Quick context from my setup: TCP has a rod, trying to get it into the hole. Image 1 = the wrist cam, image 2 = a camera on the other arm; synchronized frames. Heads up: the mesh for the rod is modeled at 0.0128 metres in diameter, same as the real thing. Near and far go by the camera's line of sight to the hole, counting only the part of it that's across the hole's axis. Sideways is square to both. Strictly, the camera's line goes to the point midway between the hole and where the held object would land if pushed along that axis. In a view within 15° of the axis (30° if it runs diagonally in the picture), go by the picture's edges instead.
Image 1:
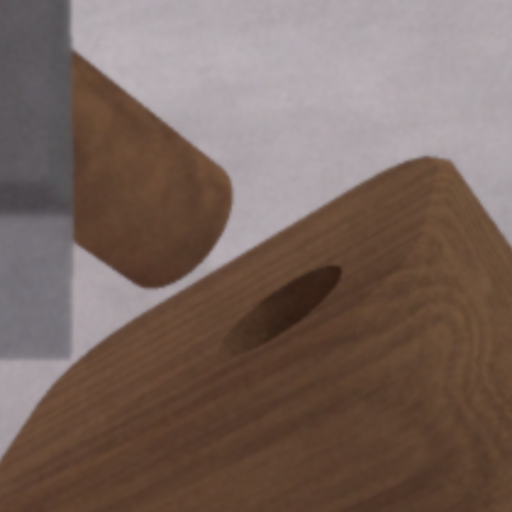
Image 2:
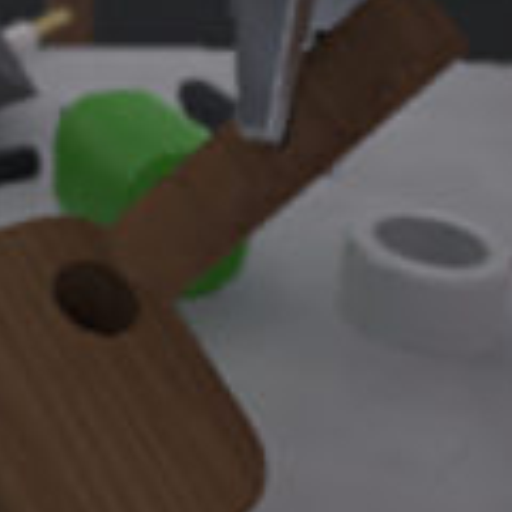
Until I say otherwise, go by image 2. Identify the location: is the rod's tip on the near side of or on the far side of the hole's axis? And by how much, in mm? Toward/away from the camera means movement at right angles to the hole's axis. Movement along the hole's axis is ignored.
near side, 1.5 mm

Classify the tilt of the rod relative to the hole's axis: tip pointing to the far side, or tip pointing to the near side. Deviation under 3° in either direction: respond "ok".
near side

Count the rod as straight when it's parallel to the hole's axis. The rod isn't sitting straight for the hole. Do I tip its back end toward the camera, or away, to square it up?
Toward

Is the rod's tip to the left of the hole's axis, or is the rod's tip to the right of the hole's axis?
right

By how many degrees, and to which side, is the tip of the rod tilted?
17.1° to the left

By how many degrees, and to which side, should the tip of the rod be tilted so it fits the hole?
17.1° to the right
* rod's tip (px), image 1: [175, 224]
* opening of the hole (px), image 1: [279, 310]
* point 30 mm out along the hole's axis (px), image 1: [76, 33]
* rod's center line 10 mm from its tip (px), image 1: [98, 167]
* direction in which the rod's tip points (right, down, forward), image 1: [0.70, 0.46, 0.55]
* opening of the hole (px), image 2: [96, 297]
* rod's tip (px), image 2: [140, 263]
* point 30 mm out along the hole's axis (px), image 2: [182, 151]
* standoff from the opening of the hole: 11.5 mm
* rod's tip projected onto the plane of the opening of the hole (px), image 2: [108, 314]
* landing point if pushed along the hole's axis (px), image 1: [251, 327]

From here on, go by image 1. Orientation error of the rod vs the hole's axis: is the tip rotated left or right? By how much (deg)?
right, 13.2°
